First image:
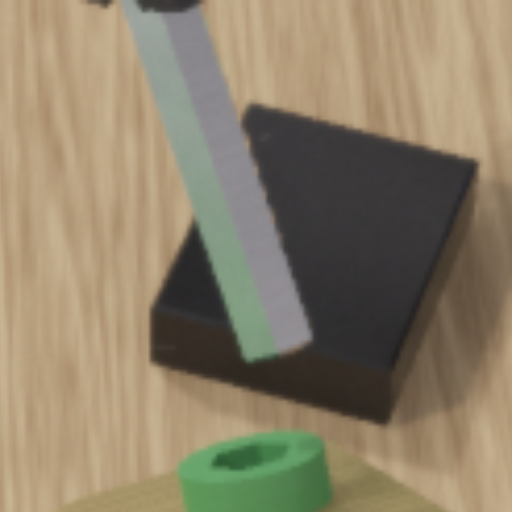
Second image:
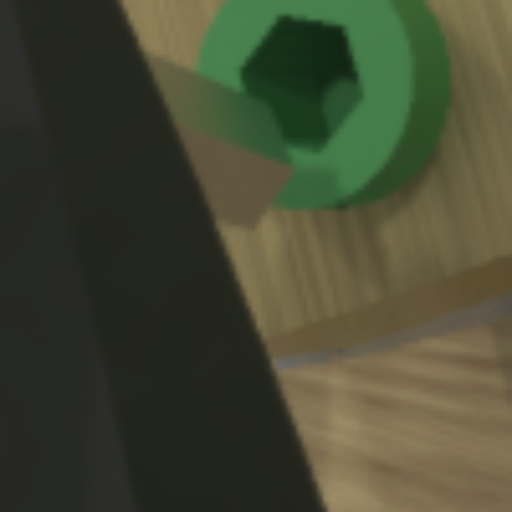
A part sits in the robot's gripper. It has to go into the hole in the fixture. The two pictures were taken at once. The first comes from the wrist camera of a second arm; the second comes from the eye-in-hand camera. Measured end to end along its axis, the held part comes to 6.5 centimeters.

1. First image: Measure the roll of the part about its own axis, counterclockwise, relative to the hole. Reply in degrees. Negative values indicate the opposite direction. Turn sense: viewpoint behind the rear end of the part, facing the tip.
10
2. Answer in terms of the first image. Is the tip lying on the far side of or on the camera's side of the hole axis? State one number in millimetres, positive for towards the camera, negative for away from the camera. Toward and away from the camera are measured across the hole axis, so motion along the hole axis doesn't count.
-1.0
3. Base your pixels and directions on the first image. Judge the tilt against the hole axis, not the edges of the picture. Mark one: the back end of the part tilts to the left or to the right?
left
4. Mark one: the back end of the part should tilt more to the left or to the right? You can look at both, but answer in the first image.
right
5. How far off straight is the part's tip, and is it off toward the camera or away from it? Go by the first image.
6°, toward the camera
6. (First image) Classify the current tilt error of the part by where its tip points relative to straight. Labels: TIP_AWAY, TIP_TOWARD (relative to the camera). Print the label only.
TIP_TOWARD
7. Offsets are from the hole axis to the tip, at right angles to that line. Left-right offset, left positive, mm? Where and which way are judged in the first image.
-5.0 mm
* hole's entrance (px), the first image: (250, 456)
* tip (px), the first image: (281, 350)
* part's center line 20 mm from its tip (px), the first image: (212, 150)
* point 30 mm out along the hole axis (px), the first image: (189, 152)
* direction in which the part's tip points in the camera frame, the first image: [0.32, 0.88, 0.34]
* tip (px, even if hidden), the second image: (232, 167)
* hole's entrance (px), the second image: (300, 83)
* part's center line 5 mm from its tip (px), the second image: (192, 153)
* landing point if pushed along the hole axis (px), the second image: (315, 167)
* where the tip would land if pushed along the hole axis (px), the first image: (299, 443)
